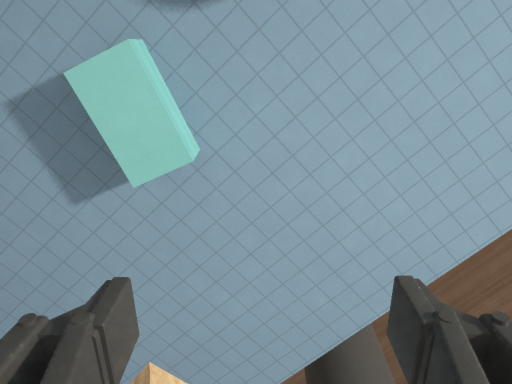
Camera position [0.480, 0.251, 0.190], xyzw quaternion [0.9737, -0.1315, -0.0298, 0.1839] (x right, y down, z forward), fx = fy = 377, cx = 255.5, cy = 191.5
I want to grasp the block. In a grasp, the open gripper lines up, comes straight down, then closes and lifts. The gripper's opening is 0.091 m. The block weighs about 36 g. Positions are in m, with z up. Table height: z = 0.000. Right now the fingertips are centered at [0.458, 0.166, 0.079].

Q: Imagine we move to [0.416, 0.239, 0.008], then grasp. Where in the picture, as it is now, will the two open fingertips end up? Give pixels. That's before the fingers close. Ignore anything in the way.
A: [42, 108] and [232, 106]

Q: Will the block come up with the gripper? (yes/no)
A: yes
